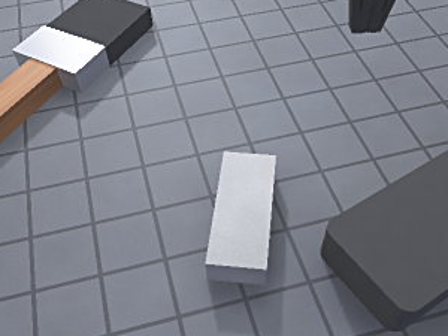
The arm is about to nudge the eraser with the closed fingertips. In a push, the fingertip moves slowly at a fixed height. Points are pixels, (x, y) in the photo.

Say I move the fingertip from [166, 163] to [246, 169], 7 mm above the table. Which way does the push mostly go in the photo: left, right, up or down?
right

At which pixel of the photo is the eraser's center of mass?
[243, 214]

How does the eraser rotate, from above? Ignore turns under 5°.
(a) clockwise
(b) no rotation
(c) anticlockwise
a
